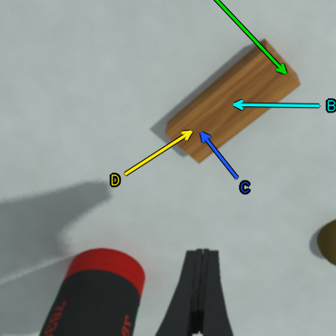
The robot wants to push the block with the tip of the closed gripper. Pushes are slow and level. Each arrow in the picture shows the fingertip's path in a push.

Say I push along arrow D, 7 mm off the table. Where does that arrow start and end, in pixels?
From (125, 173) to (190, 131)

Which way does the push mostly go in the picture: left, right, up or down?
right

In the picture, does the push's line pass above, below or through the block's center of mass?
Through it

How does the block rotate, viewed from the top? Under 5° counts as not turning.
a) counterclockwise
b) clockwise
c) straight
c
